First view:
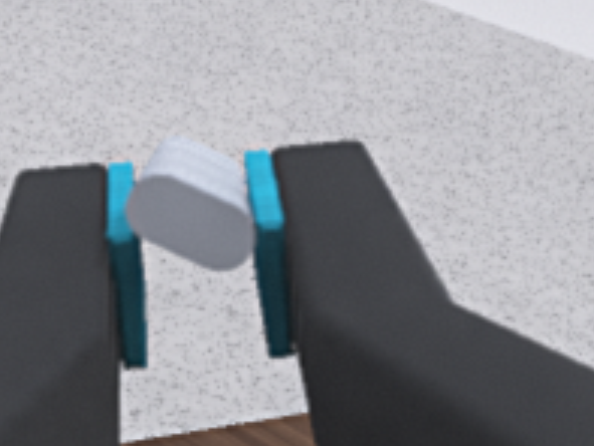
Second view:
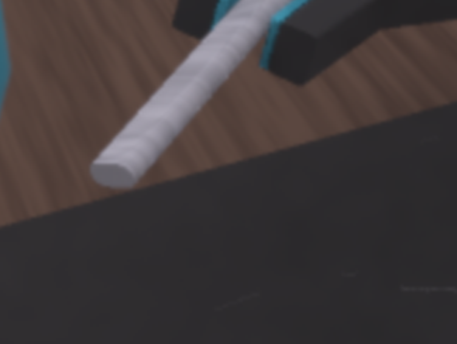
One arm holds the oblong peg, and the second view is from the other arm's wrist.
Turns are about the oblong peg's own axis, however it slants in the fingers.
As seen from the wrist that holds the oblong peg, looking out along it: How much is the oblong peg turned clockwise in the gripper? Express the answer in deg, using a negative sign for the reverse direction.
+30

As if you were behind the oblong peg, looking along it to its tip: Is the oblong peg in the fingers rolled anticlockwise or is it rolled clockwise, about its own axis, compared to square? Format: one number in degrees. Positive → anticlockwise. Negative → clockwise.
-30

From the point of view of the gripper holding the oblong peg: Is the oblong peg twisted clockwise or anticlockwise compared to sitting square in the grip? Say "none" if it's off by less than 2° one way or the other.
Clockwise

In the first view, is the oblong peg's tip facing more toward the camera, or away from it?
Away
